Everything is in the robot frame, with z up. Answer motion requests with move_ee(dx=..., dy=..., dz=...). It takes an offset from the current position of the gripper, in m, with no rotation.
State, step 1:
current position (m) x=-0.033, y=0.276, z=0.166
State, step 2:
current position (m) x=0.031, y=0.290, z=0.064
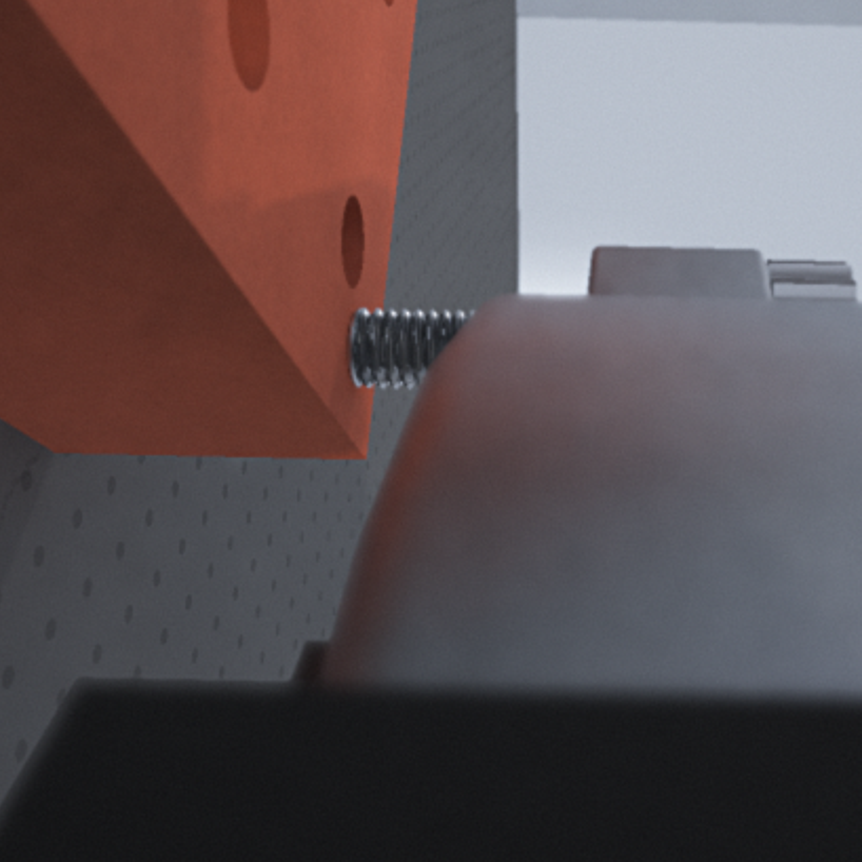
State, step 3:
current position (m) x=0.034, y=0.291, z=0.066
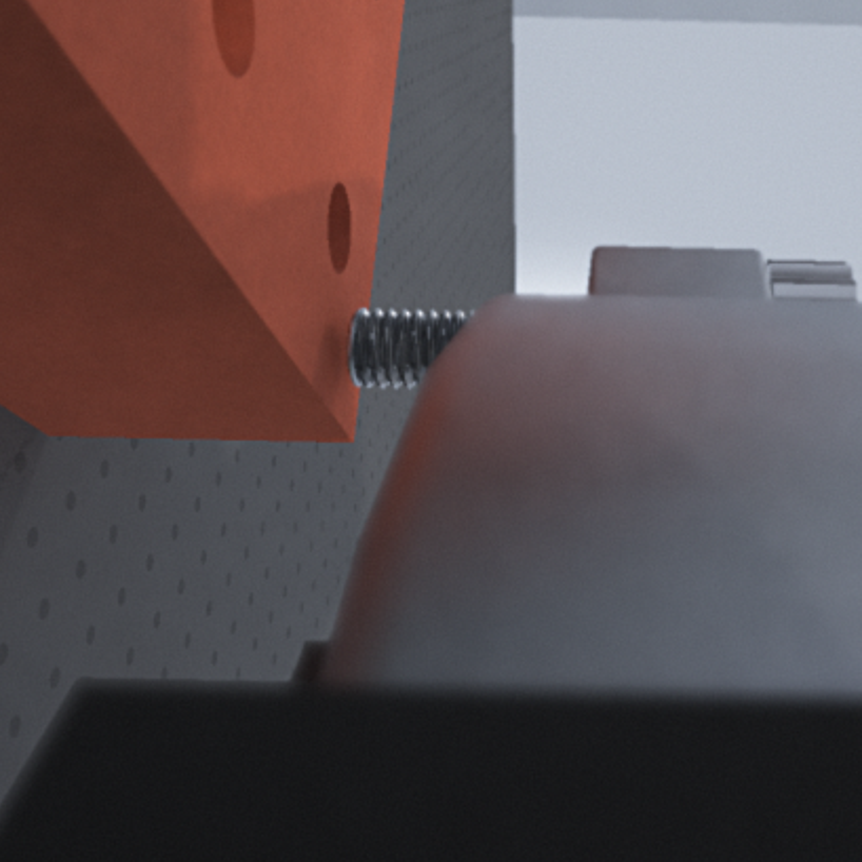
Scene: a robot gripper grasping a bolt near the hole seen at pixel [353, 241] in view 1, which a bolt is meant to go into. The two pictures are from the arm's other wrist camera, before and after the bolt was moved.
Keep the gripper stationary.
move_ee(dx=0.000, dy=0.000, dz=0.000)
